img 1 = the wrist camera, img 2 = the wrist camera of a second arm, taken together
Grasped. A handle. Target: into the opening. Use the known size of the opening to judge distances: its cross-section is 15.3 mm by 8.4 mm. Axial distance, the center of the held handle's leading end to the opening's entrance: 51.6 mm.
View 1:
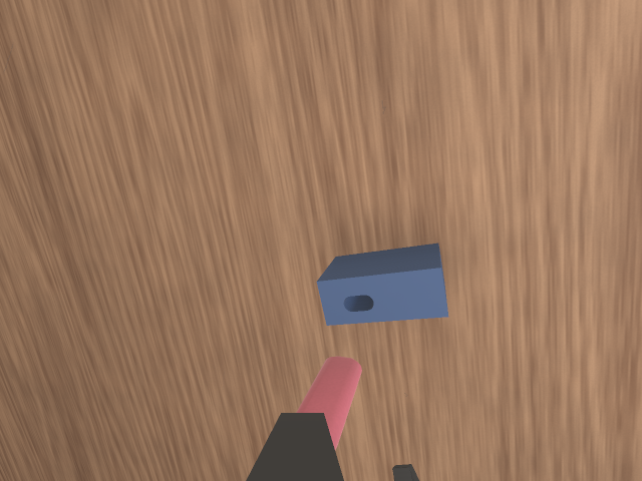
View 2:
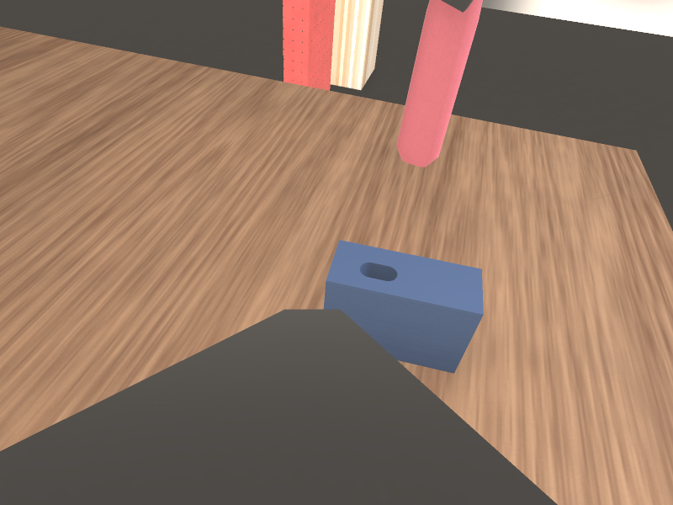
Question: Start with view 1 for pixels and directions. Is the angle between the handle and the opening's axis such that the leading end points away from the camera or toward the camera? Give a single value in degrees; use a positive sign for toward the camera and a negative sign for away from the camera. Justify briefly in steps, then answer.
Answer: If it were straight, the handle would be seen about 36° from end-on
It's seen about 29° from end-on
Its tail end leans 36 - 29 = 7° toward the camera, so its leading end points away from the camera
So: -7
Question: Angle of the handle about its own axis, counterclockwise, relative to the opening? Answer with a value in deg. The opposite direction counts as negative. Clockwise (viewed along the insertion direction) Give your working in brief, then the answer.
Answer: Across its leading end, its midline runs from [334, 360] to [356, 364]
Matched to the opening, that would run from [334, 362] to [355, 361]
So it's rolled about 13° clockwise
So: -13
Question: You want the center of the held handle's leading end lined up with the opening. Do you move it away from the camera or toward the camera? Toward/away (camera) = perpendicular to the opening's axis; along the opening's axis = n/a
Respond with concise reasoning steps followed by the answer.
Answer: View 1: leading end at [345, 362], opening at [358, 303]
View 2: leading end at [414, 162], opening at [378, 271]
Let g be the gap along the axis, d the offset away from view 1's camera, and s the offset to the right in view 1
s ≈ 3.7 mm
In view 1 it looks 21.5 mm out along the axis: 0.45 g + 0.89 d - 0.02 s = 21.5
In view 2 it looks 36.2 mm out along the axis: 0.7 g - 0.61 d - 0.36 s = 36.2
Solving: g = 51.9 mm, d = -2.0 mm
So: Away
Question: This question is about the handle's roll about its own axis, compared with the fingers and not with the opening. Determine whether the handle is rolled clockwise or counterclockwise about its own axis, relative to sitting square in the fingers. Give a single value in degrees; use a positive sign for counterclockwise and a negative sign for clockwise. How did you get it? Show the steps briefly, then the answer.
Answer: Across its leading end, its midline runs from [334, 360] to [356, 364]
Square in the fingers, that would run from [334, 360] to [356, 364]
So it's rolled about 0°
So: 0
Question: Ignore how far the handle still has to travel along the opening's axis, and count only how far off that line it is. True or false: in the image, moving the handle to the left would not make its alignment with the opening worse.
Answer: True
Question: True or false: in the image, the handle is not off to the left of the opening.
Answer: True
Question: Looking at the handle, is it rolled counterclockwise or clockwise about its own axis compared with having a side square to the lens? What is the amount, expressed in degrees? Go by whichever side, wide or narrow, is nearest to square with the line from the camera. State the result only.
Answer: Counterclockwise, 20°
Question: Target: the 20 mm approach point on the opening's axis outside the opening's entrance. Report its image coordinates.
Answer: [350, 322]
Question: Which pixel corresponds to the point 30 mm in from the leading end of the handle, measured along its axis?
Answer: [323, 410]
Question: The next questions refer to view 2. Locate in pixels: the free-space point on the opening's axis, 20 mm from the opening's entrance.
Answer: [386, 234]
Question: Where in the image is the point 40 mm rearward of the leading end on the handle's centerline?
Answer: [450, 21]
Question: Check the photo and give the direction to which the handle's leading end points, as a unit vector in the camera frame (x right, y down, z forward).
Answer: [-0.13, 0.79, 0.60]
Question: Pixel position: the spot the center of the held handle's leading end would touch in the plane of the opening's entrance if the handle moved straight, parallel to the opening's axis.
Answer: [388, 273]
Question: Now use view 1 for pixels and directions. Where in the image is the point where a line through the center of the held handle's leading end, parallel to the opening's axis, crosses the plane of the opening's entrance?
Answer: [366, 303]
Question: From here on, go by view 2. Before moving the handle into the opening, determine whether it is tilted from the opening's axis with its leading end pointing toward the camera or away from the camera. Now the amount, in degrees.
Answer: Toward, 7°
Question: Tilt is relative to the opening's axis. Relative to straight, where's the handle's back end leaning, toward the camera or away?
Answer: It's leaning away from the camera.
